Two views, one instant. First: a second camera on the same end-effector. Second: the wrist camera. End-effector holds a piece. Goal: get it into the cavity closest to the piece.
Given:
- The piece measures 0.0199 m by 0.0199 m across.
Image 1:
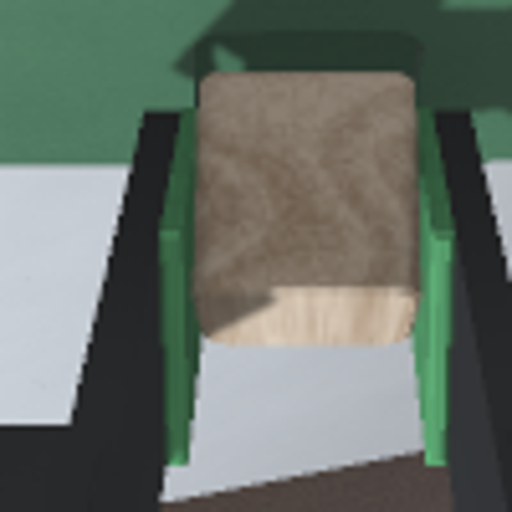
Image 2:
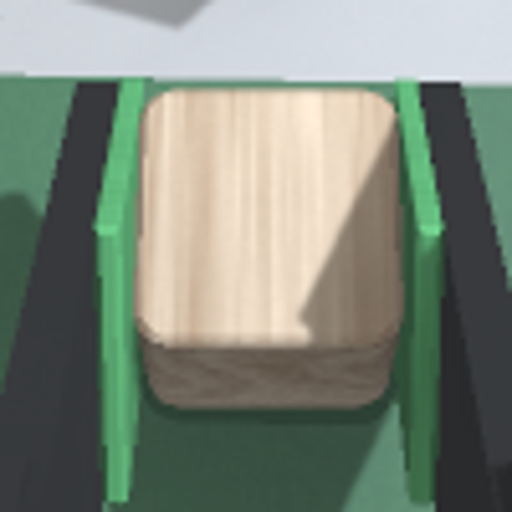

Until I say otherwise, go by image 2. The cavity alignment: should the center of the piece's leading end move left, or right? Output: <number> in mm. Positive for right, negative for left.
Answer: 0
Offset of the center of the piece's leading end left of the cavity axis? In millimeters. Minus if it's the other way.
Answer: 0
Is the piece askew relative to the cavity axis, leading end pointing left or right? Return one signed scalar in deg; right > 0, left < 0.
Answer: -1.3
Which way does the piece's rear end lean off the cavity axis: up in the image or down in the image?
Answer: up
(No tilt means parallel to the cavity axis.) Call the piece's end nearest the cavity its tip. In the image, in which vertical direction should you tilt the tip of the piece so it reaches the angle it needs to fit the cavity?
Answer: Up
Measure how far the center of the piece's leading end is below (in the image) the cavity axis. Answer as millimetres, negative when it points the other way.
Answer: 0
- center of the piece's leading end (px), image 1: (307,107)
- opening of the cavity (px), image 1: (305,85)
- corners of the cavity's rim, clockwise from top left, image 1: (189,32), (427,30), (408,131), (197,133)
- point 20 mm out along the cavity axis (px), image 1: (311,283)
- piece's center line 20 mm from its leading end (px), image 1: (307,314)
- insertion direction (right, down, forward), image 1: [-0.02, -0.85, 0.52]
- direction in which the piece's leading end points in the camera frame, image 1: [0.00, -0.90, 0.44]
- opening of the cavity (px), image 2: (269,293)
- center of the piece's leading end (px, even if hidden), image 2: (268,288)
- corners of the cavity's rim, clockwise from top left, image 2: (150,166), (397,171), (396,427), (136,420)
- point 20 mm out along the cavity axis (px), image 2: (264,242)
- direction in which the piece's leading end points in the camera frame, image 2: [0.00, 0.47, 0.88]
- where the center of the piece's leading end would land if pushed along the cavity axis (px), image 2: (269,294)
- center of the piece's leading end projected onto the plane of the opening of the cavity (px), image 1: (306,84)
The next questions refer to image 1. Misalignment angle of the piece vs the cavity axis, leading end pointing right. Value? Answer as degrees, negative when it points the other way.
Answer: 1.4
